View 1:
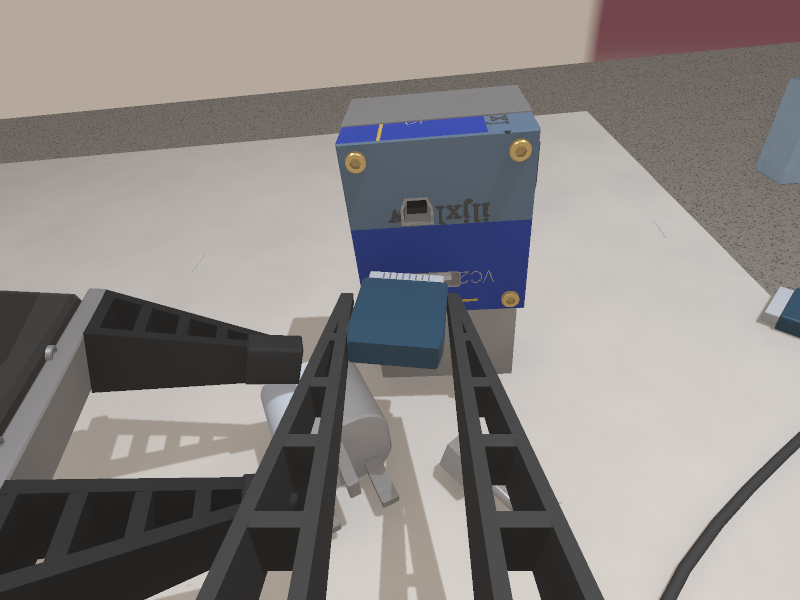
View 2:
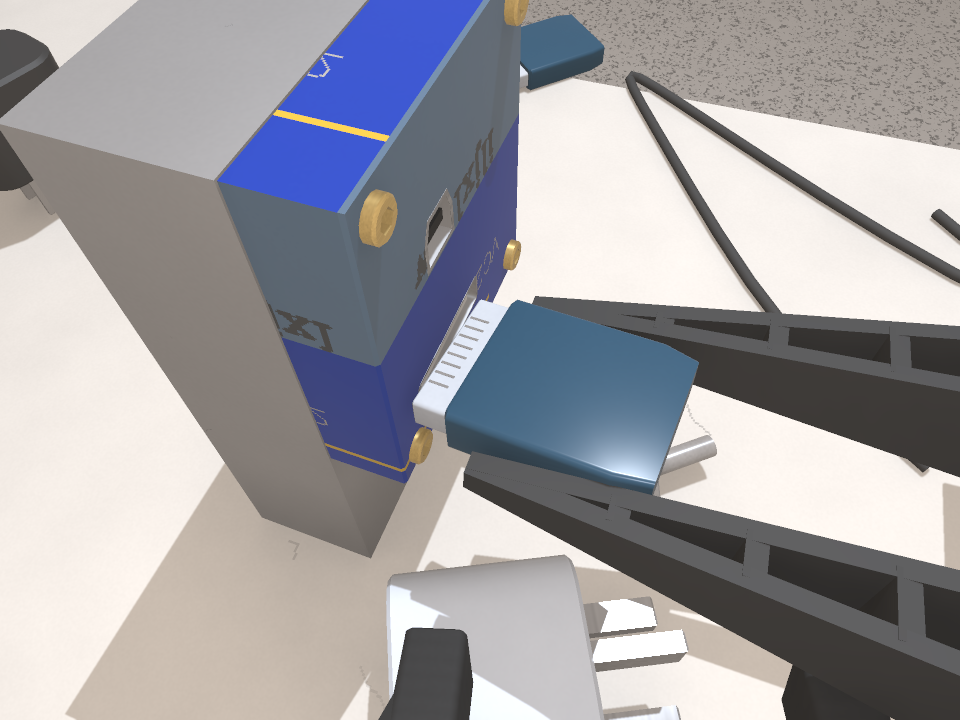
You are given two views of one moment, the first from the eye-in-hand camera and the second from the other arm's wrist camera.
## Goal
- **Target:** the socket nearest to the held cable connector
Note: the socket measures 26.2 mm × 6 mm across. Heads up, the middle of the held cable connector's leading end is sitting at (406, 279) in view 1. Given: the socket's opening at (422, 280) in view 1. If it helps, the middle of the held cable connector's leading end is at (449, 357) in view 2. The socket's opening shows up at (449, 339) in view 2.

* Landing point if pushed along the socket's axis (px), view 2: (437, 354)
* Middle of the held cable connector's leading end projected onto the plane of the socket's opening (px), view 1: (407, 276)

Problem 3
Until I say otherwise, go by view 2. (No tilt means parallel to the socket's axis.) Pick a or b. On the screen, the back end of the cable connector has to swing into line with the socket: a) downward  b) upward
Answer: b

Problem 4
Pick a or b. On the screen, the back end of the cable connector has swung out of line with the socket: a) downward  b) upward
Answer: a
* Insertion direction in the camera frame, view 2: [-0.93, -0.28, 0.22]
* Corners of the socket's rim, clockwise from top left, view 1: (384, 275), (459, 272), (459, 285), (386, 289)

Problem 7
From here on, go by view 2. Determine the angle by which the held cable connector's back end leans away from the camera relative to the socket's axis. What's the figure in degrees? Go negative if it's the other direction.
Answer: -5

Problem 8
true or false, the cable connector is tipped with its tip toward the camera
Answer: false
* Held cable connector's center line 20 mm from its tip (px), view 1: (400, 314)
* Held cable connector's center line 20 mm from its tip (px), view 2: (558, 394)
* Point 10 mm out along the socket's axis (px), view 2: (502, 355)
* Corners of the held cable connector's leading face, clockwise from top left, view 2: (480, 297), (481, 319), (414, 424), (410, 402)

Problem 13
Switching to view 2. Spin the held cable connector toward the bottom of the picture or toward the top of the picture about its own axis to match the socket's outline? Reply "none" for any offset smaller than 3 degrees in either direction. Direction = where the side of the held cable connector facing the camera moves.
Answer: Down

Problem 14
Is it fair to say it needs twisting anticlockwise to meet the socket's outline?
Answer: Yes
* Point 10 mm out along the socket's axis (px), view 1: (422, 298)

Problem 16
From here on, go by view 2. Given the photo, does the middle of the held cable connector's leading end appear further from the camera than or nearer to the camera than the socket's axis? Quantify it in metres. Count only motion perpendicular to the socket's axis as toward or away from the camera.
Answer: Nearer, 0.0048 m

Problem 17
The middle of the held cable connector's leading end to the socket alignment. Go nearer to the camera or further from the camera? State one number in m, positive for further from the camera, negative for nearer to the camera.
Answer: 0.0048

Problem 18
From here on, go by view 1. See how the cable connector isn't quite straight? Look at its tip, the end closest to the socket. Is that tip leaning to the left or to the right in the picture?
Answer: Right

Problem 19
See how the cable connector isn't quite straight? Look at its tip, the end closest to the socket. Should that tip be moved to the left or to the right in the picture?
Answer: Left
